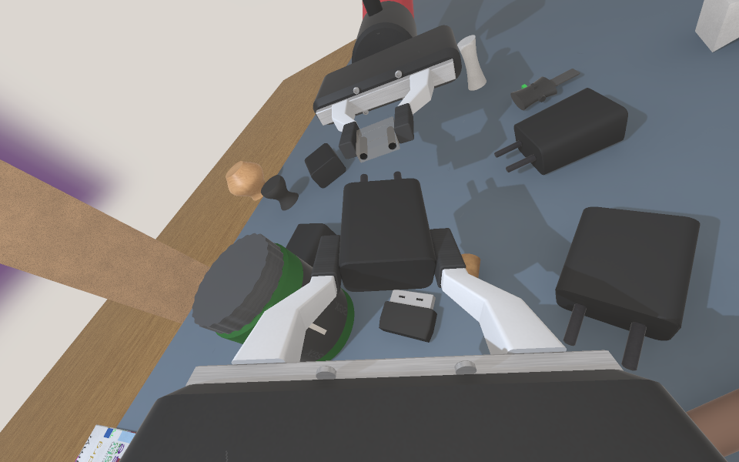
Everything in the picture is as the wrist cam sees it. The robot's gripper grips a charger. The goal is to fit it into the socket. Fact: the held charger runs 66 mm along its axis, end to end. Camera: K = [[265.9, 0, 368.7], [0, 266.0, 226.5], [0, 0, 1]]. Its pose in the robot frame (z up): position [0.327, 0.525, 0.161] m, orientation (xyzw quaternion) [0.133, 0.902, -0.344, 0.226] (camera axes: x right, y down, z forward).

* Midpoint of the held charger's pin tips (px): [380, 175]
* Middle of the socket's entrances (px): [377, 151]
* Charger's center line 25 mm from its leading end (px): [382, 206]
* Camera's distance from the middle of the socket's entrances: 17.1 cm
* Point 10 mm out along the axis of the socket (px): [378, 161]
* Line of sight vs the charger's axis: 39°
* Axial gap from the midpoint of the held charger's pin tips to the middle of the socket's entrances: 20.4 mm
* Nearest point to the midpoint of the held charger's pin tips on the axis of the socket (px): [379, 172]
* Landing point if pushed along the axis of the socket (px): [379, 153]

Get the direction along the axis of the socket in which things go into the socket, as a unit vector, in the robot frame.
[-0.09, -1.00, 0.01]

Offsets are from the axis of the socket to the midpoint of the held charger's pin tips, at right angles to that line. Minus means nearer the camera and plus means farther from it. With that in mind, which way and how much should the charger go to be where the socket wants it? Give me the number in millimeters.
-1.9 mm

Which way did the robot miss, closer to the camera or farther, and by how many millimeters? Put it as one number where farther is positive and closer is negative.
+1.9 mm

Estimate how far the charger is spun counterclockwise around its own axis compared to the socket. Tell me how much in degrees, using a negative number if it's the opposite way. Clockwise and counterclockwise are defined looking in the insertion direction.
-18

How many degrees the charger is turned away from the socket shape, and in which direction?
18° clockwise

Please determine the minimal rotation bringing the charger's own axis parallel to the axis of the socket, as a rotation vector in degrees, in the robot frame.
[0, 0, 0]

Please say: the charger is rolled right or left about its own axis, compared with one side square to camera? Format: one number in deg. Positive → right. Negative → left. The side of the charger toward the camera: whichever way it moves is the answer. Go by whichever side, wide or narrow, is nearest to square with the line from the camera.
0

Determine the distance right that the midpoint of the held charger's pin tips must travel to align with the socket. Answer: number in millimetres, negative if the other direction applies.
-0.7

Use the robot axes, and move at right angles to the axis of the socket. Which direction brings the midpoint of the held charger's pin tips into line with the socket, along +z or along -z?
+z

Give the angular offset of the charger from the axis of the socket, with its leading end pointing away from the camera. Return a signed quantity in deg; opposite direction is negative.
0
